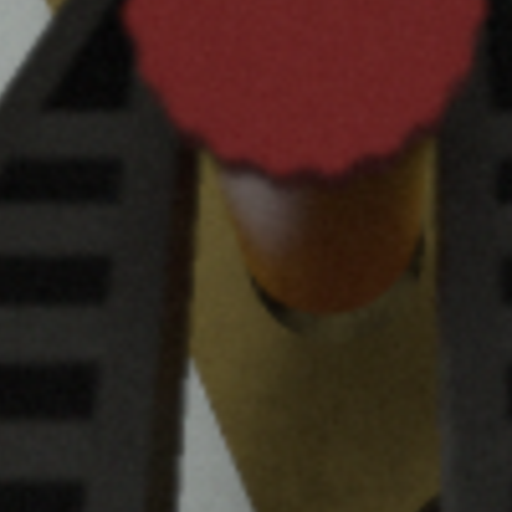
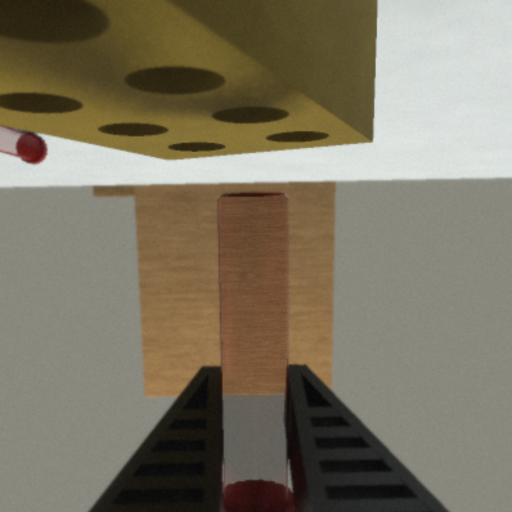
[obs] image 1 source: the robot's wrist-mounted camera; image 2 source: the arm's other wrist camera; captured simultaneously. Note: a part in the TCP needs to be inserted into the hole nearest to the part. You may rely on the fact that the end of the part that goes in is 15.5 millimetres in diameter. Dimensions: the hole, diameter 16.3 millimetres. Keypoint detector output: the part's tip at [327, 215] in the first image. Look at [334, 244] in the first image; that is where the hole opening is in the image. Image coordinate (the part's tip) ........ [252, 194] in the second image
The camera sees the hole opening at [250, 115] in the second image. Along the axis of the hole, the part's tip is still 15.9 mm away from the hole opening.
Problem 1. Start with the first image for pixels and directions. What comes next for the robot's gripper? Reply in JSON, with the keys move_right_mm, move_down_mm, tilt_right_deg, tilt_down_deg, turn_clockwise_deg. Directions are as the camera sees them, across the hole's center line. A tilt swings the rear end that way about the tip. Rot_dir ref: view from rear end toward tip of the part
{"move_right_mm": 0.4, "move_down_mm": 0.0, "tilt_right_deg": 0, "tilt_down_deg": 0, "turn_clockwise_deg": 0}
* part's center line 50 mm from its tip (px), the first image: [315, 87]
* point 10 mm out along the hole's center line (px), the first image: [332, 226]
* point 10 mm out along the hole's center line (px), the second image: [250, 165]
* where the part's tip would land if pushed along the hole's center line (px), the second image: [252, 115]
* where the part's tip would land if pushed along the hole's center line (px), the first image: [330, 244]
